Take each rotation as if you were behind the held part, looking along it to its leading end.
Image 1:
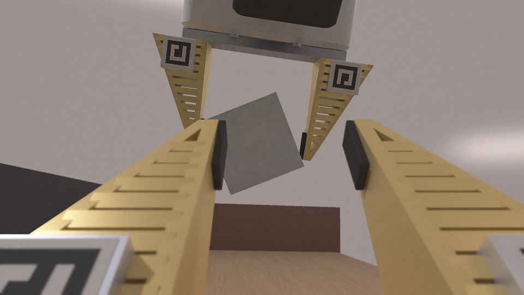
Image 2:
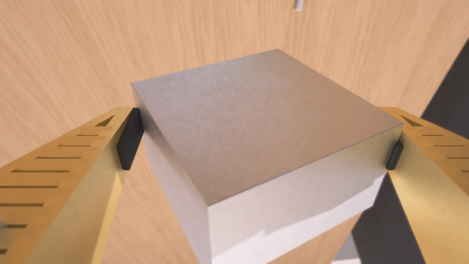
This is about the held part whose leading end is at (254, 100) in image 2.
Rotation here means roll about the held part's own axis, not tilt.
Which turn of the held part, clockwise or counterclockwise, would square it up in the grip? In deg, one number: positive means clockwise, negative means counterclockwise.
-29

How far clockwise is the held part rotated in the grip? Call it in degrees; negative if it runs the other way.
29
